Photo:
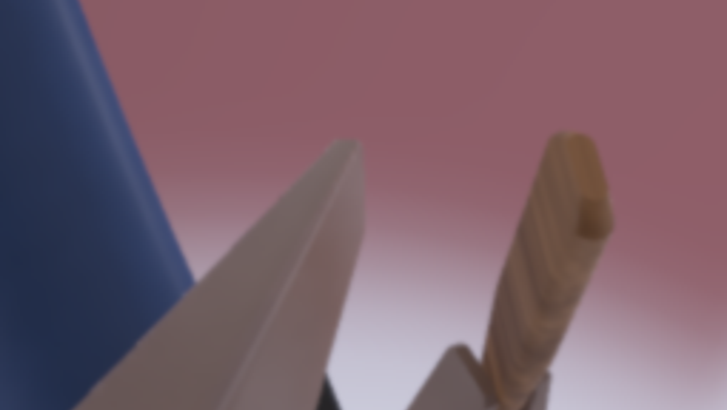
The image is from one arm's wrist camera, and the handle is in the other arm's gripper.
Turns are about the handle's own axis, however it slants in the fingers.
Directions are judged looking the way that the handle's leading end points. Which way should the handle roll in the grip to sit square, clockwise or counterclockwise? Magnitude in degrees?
Clockwise, 18 degrees
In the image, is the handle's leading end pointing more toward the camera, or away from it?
Toward
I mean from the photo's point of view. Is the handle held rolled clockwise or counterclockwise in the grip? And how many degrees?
Clockwise, 18 degrees
